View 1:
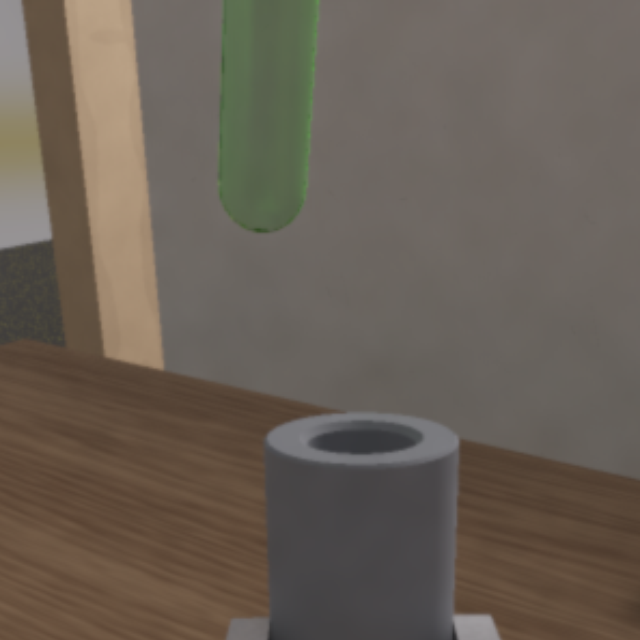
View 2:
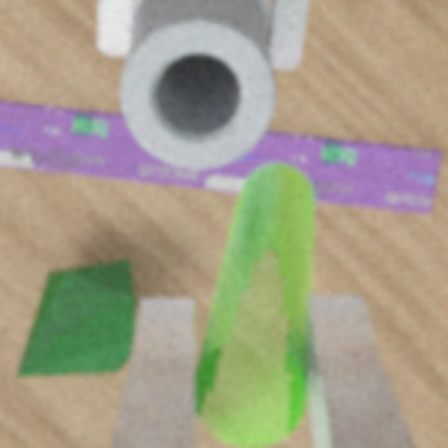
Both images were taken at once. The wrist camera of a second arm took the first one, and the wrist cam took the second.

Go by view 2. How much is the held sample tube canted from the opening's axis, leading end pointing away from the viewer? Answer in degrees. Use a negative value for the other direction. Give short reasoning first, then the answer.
Leading end at (278, 192)
50 mm back along its center line: (262, 301)
If it were straight, that would be at (300, 363)
The difference has a component of 61.6 px toward the viewer
At about 9.29 px/mm, that's 61.6 / 9.29 = 6.6 mm
Its back end leans asin(6.6 / 50) = 8° that way, so its leading end points away from the viewer
Answer: 8
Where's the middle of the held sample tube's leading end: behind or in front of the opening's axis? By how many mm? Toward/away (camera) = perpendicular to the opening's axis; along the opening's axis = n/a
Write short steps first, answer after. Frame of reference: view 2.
View 2: leading end at (278, 192), opening at (198, 95)
View 1: leading end at (260, 230), opening at (361, 436)
Let g be the gap along the axis, d the offset away from view 2's camera, and s the offset to the right in view 2
s ≈ 9.8 mm
In view 2 it looks 12.3 mm out along the axis: 0.28 g + 0.96 d - 0.08 s = 12.3
In view 1 it looks 22.1 mm out along the axis: 0.96 g + 0.27 d - 0.05 s = 22.1
Solving: g = 21.5 mm, d = 7.4 mm
Answer: behind, 7.4 mm
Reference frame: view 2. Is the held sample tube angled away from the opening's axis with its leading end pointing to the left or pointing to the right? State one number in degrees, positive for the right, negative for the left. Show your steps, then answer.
Leading end at (278, 192)
50 mm back along its center line: (262, 301)
If it were straight, that would be at (300, 363)
The difference has a component of 34.6 px to the left
At about 10.22 px/mm, that's 34.6 / 10.22 = 3.4 mm
Its back end leans asin(3.4 / 50) = 4° that way, so its leading end points to the right
Answer: 4
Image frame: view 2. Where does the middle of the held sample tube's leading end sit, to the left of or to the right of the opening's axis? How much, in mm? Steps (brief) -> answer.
Leading end at (278, 192), opening at (198, 95)
Gap along the axis ≈ 21.5 mm
Pushed straight in, it lands at (271, 141)
Its miss has a component of 69.6 px to the right
Scale that way ≈ 7.14 px/mm
Offset = 69.6 / 7.14 = 9.7 mm
Answer: right, 9.7 mm
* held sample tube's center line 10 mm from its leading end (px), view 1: (264, 132)
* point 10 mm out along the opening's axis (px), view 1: (361, 346)
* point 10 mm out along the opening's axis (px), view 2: (198, 116)
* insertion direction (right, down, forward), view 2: [0.01, -0.35, 0.94]
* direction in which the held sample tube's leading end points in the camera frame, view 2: [0.09, -0.22, 0.97]
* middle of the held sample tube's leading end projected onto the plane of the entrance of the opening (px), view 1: (266, 424)
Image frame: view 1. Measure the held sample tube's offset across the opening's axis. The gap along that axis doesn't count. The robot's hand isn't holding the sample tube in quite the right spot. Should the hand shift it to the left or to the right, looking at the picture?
It should shift it to the right.
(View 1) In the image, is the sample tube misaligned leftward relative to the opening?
Yes
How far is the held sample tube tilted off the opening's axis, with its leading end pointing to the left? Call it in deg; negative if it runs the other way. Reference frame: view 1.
5
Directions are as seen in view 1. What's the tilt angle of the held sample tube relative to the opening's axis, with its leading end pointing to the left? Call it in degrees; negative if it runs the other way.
5
